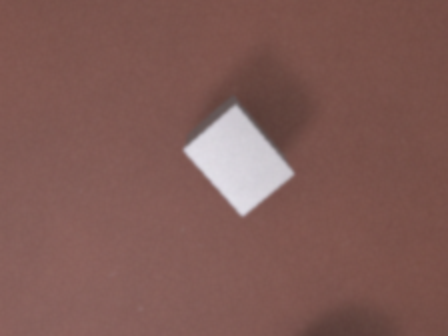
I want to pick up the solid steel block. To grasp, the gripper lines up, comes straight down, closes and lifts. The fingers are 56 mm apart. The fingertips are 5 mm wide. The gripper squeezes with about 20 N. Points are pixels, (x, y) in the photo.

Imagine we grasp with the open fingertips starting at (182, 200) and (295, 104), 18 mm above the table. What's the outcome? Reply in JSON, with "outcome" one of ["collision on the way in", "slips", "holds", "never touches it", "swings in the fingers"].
{"outcome": "holds"}
